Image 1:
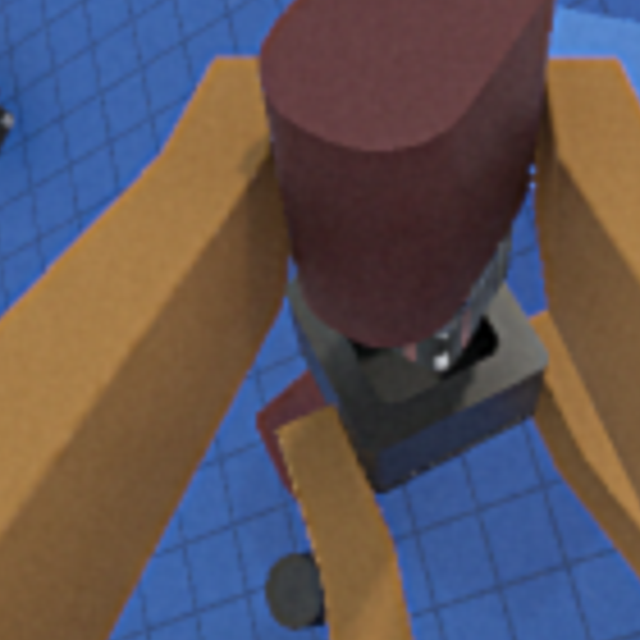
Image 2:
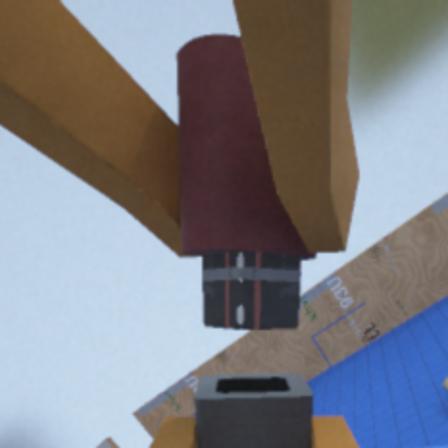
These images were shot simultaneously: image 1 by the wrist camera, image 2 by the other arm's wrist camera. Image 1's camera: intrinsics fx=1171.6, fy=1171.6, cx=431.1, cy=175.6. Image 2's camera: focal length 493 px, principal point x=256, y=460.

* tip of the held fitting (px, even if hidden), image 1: x=417, y=289
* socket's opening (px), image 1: x=414, y=322
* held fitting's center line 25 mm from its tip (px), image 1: x=416, y=191
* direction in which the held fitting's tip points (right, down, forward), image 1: [-0.01, 0.56, 0.83]
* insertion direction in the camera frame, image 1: [0.00, 0.50, 0.86]
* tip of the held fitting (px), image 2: x=250, y=327
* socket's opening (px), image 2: x=252, y=384
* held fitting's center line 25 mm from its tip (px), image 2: x=251, y=226
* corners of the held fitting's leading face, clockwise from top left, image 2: x=201, y=326, x=259, y=326, x=300, y=329, x=239, y=330
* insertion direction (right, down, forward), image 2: [0.02, 0.93, 0.35]
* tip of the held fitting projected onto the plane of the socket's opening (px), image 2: x=251, y=386
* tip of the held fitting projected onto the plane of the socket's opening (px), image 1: x=418, y=333

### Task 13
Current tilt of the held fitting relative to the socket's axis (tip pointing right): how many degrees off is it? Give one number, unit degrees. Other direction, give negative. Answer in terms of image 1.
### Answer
0

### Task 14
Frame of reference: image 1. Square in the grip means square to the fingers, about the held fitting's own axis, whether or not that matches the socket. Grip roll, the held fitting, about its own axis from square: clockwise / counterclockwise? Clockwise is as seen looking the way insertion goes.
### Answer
clockwise

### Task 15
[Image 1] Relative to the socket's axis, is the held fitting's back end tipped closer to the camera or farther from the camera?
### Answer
farther

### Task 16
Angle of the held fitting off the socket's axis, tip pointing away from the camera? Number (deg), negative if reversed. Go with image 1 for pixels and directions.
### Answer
-4

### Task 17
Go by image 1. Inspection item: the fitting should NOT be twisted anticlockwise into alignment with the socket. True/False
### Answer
True

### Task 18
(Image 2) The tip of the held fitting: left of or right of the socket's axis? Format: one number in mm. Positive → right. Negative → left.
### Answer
-0.2
